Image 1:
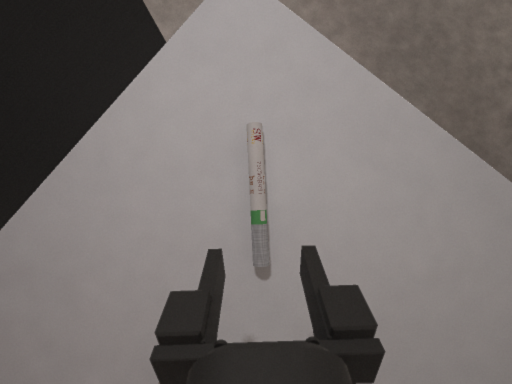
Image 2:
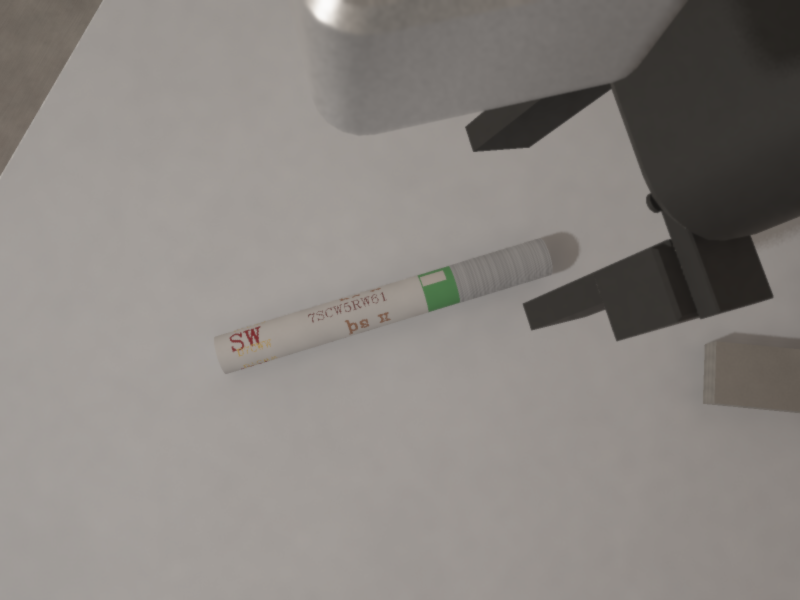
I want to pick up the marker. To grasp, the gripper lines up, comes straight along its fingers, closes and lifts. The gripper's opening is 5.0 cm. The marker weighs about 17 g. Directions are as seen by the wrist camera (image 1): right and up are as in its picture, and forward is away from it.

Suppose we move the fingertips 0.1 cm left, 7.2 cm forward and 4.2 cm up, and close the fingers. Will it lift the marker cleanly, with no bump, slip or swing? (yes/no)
yes
